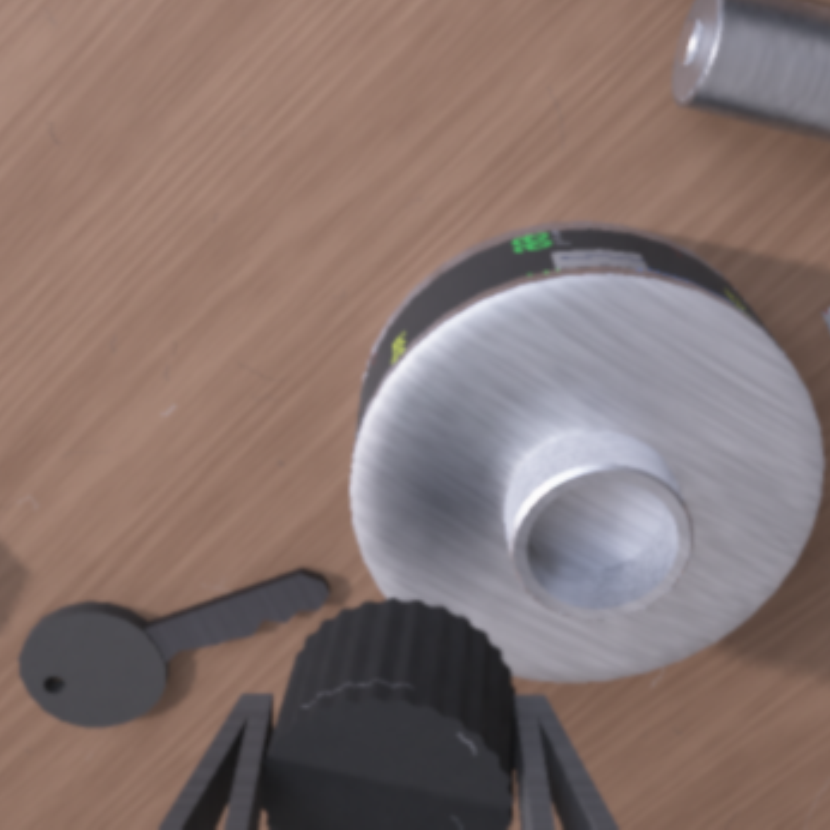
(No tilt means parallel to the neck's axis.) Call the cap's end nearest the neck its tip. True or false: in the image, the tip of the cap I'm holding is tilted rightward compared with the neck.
True
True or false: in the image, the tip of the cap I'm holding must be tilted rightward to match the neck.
False
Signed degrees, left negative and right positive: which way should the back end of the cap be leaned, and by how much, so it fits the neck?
+5.3°
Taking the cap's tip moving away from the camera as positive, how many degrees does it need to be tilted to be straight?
-2.2°
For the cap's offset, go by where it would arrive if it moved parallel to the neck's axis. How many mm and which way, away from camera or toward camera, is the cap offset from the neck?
15 mm away from the camera.
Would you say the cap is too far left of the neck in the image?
Yes
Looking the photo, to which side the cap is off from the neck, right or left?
Left
